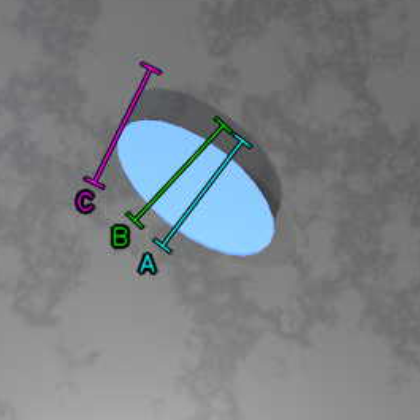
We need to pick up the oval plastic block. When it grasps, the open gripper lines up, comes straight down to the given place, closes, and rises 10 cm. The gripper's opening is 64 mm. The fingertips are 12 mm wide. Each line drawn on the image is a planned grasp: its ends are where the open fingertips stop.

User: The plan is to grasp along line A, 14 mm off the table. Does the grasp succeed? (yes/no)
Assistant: yes
